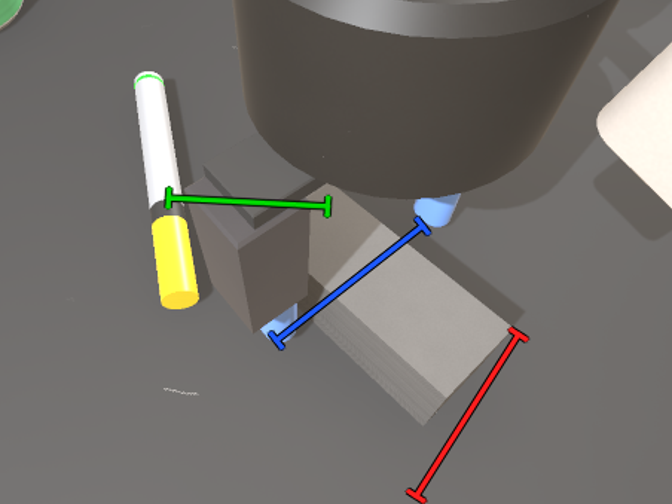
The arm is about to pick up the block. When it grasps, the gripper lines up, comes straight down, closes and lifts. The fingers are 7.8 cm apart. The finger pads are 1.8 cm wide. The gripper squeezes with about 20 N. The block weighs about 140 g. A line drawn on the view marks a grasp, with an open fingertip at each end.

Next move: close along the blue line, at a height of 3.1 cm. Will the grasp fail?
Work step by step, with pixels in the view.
Open fingertips: [276, 340] and [422, 226]
Way in: clear.
The fingers overlap it by 0.7 cm from their tips.
Width at the pads: 3.6 cm
Once gripped, the pads press on it head-on.
Weight: about 140 g
Center of mass: [359, 286], 0.1 cm horizontally from the middle of where it's gripped
The pads can hold that.
Answer: No
